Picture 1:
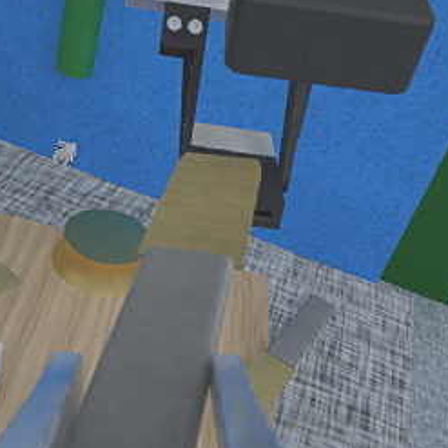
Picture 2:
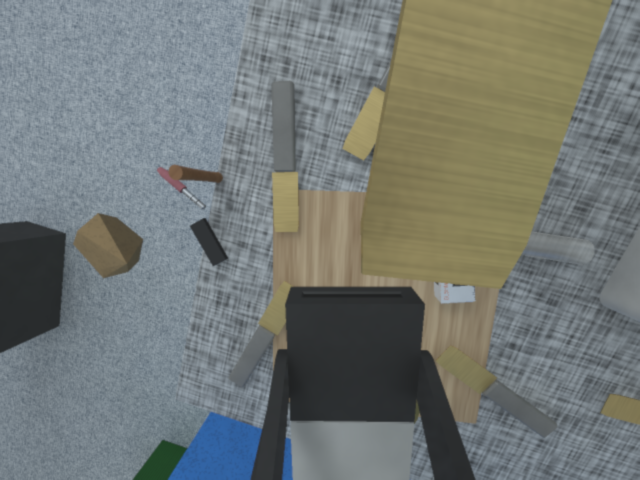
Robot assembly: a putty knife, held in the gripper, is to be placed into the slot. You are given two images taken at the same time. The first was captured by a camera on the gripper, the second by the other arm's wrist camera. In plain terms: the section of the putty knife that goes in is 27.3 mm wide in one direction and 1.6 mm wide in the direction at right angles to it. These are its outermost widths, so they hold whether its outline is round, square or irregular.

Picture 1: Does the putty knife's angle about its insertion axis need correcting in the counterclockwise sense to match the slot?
No.

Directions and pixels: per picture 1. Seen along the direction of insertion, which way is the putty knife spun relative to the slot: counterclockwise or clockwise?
It's spun counterclockwise.

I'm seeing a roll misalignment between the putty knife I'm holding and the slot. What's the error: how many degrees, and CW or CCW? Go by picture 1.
7° CCW

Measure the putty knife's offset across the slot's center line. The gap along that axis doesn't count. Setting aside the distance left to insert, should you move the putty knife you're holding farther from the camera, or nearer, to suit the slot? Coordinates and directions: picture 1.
Farther

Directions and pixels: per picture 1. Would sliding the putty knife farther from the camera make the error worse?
No

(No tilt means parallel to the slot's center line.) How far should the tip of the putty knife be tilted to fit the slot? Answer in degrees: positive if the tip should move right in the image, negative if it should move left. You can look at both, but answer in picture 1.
-9°

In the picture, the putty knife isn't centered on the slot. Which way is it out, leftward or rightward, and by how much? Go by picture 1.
Leftward, 3 mm

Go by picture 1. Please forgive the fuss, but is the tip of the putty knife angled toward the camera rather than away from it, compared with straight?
No

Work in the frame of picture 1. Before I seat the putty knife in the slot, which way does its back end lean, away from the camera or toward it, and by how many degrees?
Toward the camera, by 2 degrees.
